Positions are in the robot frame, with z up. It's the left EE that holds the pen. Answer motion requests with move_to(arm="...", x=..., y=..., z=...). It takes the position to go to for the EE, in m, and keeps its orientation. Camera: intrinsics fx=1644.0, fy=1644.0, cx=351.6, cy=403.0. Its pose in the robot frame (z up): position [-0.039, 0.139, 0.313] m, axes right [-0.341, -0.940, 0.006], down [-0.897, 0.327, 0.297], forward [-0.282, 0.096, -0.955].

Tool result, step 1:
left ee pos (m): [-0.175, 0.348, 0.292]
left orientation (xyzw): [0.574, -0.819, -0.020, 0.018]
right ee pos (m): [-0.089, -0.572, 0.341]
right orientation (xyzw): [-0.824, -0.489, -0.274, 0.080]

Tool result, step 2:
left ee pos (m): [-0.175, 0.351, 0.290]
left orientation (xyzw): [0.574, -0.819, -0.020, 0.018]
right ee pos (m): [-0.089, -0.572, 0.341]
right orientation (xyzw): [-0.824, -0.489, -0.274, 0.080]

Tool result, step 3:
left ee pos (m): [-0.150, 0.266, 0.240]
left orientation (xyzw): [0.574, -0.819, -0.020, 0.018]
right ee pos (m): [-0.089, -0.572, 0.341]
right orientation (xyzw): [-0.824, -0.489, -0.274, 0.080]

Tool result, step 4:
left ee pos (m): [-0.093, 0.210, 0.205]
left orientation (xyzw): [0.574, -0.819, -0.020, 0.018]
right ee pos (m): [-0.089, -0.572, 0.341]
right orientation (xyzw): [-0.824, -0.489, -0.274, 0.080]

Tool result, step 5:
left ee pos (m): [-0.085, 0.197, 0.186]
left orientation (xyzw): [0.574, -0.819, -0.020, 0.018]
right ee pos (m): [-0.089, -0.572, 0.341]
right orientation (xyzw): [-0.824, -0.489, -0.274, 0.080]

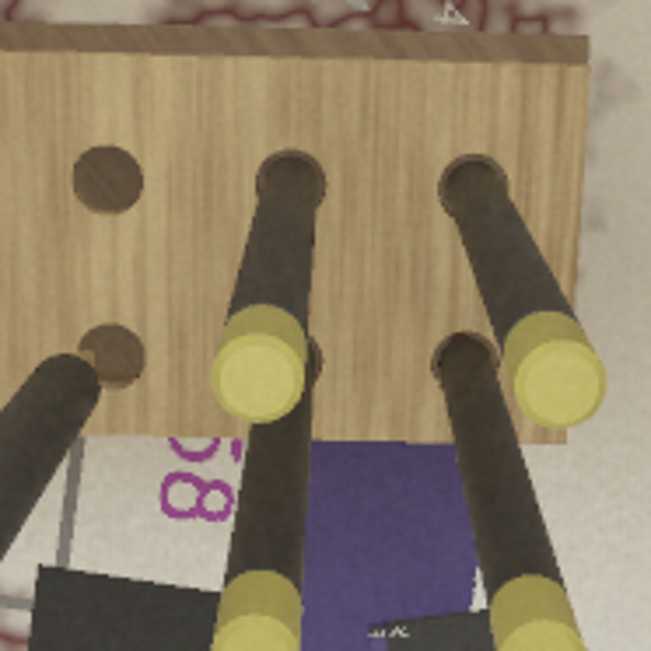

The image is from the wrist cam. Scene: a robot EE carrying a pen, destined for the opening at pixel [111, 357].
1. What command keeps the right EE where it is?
move_to(arm="right", x=-0.089, y=-0.572, z=0.341)
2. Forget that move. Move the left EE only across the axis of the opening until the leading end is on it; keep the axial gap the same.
move_to(arm="left", x=-0.096, y=0.205, z=0.186)
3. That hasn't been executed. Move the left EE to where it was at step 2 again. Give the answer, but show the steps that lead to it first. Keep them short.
Now at [-0.085, 0.197, 0.186]
Move by [-0.090, 0.154, 0.104]
x: -0.085 - 0.090 = -0.175
y: 0.197 + 0.154 = 0.351
z: 0.186 + 0.104 = 0.290
So: move_to(arm="left", x=-0.175, y=0.351, z=0.290)
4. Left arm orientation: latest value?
[0.574, -0.819, -0.020, 0.018]
